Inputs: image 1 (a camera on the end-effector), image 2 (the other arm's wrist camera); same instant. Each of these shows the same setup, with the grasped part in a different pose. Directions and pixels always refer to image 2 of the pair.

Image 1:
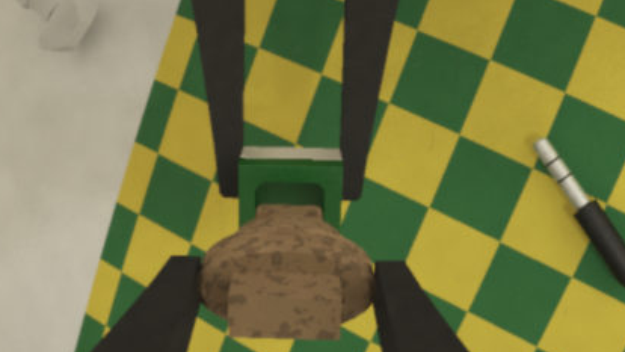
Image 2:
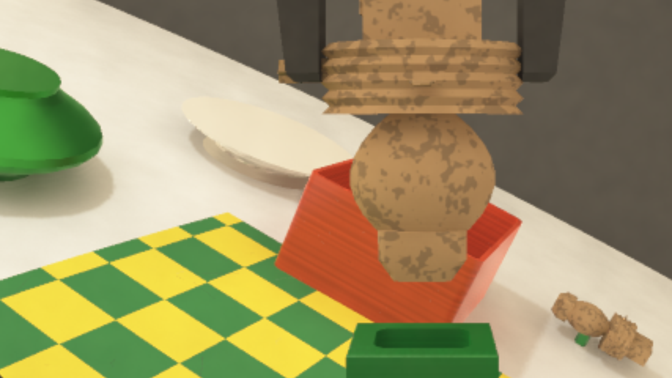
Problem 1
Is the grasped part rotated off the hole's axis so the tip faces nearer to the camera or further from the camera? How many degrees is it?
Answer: 0 degrees
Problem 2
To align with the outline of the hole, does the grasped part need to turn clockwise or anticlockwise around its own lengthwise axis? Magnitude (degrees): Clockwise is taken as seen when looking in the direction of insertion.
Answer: 0 degrees
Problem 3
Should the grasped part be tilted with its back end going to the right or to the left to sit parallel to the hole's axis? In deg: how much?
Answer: 0 degrees
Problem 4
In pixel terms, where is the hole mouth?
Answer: (422, 337)
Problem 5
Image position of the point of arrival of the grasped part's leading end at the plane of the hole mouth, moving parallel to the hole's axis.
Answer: (422, 337)

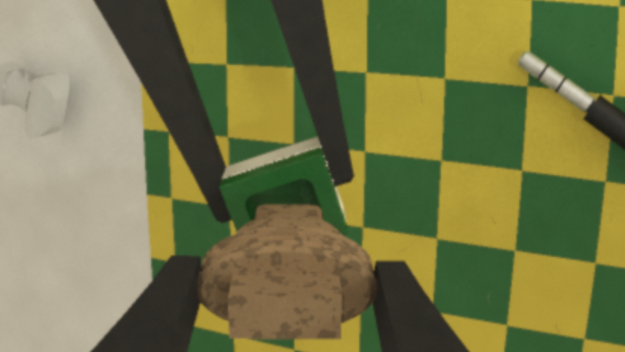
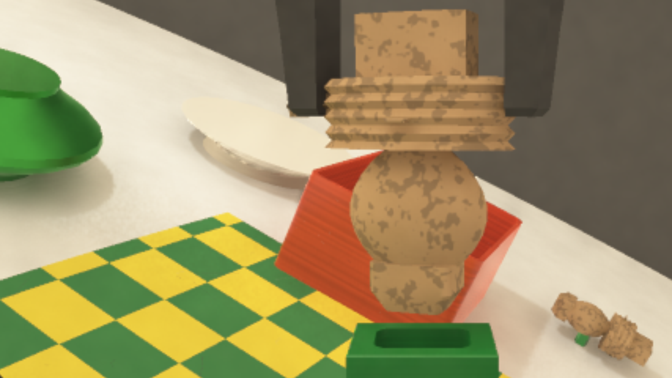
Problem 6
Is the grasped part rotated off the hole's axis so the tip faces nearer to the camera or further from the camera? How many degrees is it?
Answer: 0 degrees
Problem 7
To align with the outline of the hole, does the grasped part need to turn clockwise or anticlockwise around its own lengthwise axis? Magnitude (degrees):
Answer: anticlockwise, 19 degrees
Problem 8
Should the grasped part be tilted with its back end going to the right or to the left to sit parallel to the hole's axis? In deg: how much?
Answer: 0 degrees
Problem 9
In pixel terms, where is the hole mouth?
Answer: (422, 337)
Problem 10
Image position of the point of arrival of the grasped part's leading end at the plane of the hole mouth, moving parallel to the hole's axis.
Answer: (417, 335)

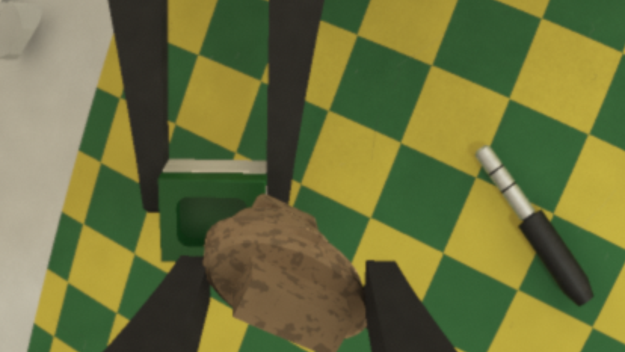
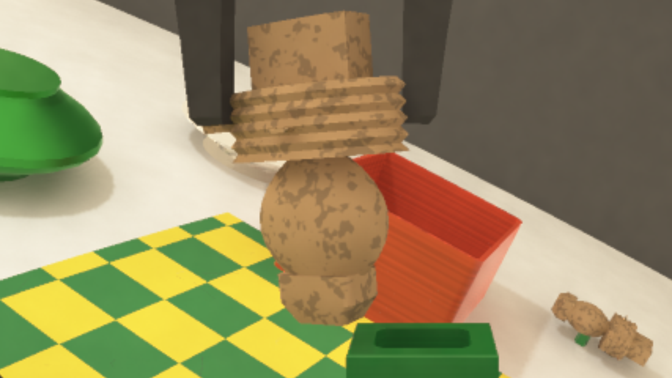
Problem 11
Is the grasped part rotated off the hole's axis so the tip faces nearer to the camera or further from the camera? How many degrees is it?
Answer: nearer, 1 degree
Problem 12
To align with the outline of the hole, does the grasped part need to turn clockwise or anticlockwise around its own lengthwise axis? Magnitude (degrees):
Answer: anticlockwise, 26 degrees
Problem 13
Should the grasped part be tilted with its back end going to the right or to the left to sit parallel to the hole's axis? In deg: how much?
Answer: right, 4 degrees
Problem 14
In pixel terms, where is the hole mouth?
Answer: (422, 337)
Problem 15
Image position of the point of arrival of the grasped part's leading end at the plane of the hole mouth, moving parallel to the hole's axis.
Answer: (331, 341)
